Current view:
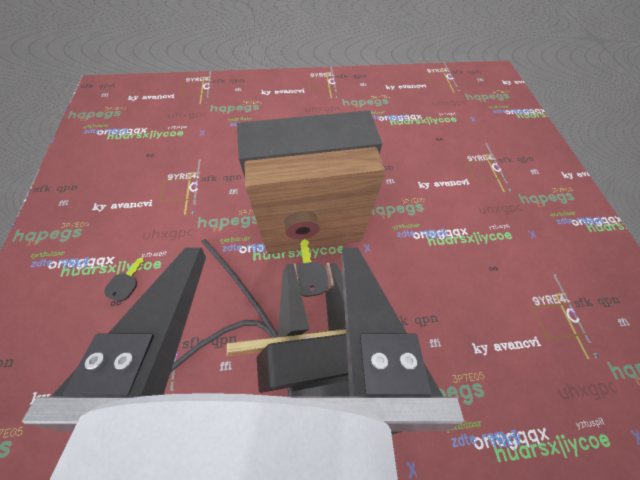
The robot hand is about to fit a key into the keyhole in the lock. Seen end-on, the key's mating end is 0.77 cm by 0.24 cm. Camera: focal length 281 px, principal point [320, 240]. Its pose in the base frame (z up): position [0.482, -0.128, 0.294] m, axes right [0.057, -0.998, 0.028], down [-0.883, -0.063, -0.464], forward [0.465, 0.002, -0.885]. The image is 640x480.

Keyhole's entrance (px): [302, 230]
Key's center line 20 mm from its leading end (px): [307, 261]
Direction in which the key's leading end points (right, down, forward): [-0.17, -0.88, 0.45]
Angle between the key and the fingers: 1°
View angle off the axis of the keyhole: 61°
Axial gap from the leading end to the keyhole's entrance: 11.8 mm
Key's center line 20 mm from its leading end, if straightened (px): [307, 261]
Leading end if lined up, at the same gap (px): [304, 242]
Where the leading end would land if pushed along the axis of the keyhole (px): [302, 228]

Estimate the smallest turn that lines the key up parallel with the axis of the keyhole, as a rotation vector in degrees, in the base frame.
[0, 0, 0]

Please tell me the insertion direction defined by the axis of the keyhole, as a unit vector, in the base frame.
[0.97, 0.23, 0.00]

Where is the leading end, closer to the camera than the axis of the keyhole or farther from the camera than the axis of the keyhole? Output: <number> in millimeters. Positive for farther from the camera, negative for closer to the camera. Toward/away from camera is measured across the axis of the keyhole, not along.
-3.9

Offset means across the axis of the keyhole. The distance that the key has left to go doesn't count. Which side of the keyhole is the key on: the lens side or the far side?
the lens side

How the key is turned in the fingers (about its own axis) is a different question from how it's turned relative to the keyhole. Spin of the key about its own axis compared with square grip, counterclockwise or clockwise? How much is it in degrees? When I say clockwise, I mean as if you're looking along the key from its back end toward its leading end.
Hard to tell from this view: probably between 11° clockwise and 42° counterclockwise. A closer look or another angle would help.

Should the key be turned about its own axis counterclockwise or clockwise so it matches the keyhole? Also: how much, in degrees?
Can't tell exactly from this view: somewhere between 16° clockwise and 37° counterclockwise. I'd look again from closer, or from another side.
